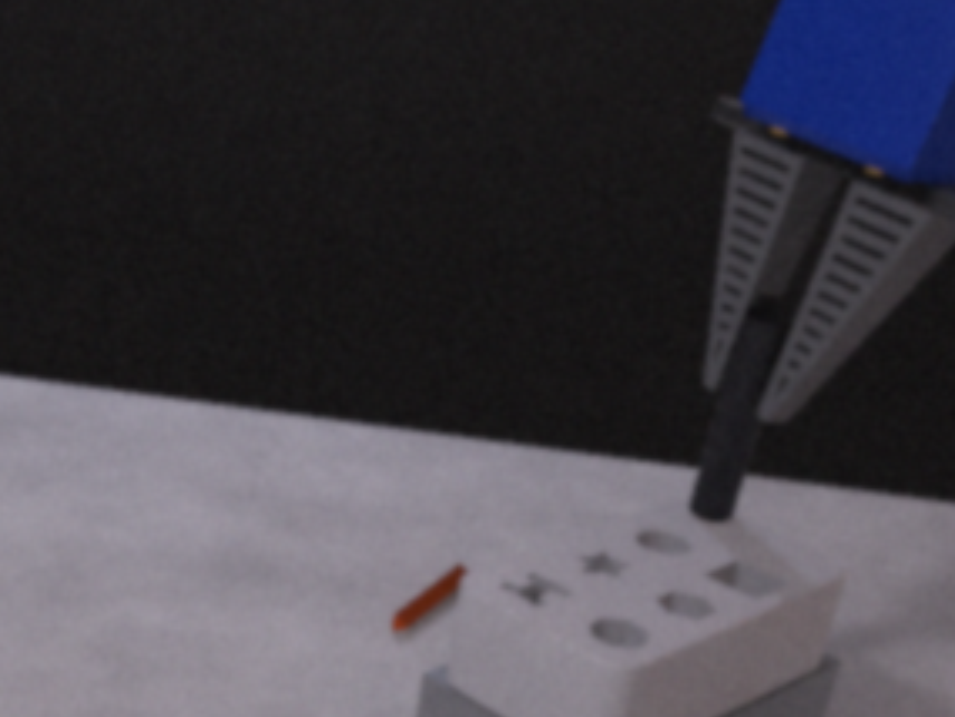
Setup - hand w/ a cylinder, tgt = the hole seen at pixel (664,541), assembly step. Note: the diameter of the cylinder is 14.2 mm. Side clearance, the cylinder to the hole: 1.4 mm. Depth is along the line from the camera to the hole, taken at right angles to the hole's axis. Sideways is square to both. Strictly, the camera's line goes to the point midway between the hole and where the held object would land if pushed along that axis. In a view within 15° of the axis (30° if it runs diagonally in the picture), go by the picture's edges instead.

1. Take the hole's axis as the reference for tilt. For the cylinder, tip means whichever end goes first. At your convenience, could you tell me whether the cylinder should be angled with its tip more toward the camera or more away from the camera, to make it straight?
Toward
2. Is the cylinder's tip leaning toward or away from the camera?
It's leaning away from the camera.
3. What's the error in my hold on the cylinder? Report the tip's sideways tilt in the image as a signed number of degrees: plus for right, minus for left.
-2°
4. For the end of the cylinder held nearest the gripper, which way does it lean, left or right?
right
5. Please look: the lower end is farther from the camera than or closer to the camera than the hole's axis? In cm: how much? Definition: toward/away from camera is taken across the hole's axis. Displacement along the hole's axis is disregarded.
Can't tell exactly from this view: probably between 1.90 cm farther and 3.00 cm farther. A closer look or another angle would help.
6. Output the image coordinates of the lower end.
(710, 510)
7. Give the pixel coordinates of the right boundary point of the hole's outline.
(692, 546)
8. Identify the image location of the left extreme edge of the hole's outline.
(637, 535)
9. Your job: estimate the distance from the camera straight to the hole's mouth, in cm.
48.7 cm
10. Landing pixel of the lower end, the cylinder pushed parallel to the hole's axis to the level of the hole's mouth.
(709, 513)
